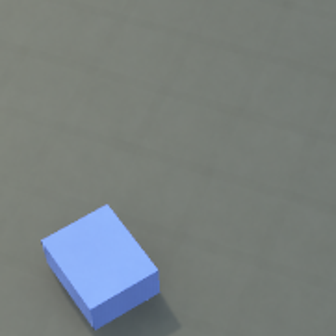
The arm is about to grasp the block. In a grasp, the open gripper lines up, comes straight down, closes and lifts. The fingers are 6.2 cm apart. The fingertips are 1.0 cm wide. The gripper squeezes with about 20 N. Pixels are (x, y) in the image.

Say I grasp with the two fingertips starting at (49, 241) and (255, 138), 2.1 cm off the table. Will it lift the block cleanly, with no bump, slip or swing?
No.
